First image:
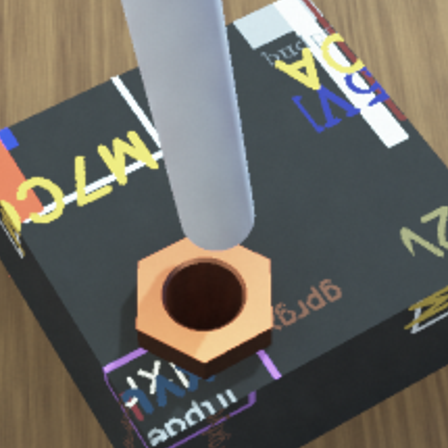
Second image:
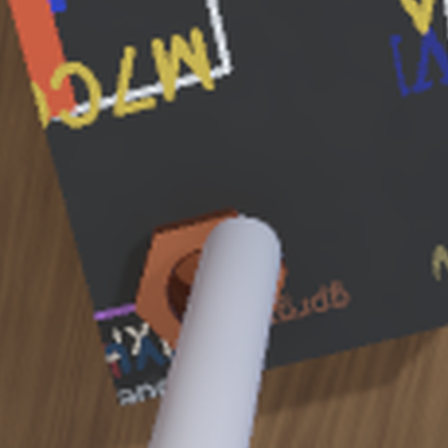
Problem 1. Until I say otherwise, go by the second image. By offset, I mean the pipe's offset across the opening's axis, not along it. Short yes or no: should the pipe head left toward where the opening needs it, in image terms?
Yes
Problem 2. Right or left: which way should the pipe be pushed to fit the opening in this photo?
It should be pushed to the left.
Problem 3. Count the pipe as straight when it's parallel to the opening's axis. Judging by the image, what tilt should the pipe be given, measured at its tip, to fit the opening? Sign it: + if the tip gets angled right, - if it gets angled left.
-6°
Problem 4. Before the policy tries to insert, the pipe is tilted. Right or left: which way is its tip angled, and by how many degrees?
Right, 6 degrees
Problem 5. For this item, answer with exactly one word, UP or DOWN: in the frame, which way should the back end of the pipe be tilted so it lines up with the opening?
UP
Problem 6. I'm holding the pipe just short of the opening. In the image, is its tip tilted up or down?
Up
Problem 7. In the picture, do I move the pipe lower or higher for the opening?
Move it lower in the picture.
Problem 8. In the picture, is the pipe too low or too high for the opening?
It's too high in the picture.
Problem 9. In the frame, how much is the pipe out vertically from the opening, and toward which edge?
8 mm, toward the top edge
